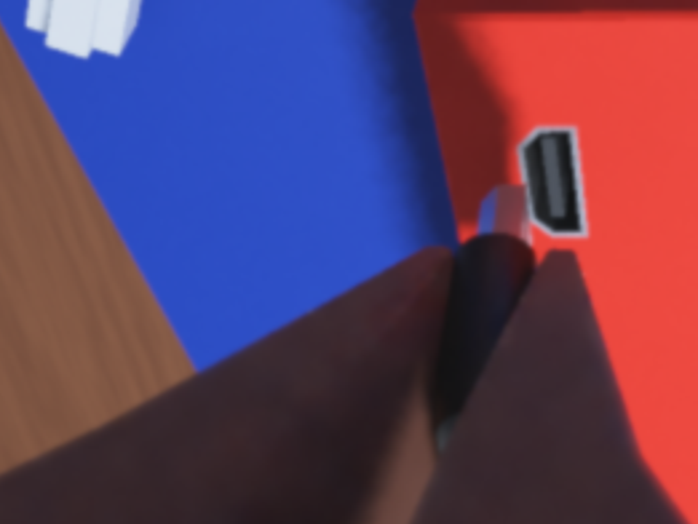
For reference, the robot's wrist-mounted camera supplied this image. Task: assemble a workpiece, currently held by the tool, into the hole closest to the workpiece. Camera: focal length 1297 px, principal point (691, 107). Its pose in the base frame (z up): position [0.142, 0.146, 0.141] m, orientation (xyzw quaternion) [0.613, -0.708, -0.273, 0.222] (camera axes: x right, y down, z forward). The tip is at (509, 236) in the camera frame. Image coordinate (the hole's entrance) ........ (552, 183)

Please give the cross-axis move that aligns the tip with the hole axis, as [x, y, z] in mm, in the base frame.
[2.1, -4.4, 0.0]

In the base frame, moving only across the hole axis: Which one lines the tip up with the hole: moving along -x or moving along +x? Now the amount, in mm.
2.1 mm +x

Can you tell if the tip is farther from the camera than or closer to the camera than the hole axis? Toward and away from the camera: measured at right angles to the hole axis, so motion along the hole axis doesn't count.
Farther

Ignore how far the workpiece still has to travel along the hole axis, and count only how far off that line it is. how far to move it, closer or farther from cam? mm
closer, 3.5 mm

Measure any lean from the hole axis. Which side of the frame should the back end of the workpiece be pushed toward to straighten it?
Left

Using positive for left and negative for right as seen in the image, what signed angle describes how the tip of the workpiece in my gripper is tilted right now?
2°

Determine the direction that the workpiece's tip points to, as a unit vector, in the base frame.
[-0.08, 0.07, -0.99]

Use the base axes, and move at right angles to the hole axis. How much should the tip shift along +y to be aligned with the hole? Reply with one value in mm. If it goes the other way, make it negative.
-4.4

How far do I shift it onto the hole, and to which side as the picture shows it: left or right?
3.4 mm to the right

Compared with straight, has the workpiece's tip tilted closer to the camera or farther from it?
Farther from the camera.

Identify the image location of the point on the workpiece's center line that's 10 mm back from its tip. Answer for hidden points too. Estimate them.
(501, 307)

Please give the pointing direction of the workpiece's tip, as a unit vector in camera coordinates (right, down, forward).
[-0.04, -0.59, 0.81]

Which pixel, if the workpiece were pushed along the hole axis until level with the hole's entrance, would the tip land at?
(515, 202)

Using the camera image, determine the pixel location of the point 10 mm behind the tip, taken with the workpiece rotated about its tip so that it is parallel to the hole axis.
(496, 313)
